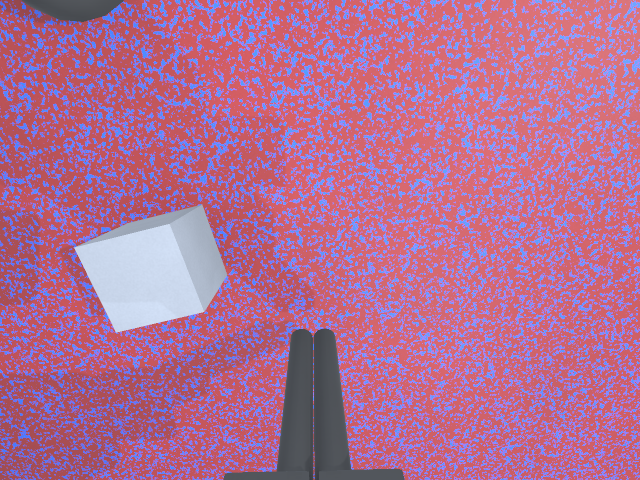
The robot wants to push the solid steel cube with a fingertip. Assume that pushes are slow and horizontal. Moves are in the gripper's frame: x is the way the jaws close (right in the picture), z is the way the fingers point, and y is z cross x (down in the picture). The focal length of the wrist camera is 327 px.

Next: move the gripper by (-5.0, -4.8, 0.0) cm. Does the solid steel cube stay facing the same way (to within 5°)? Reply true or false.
false
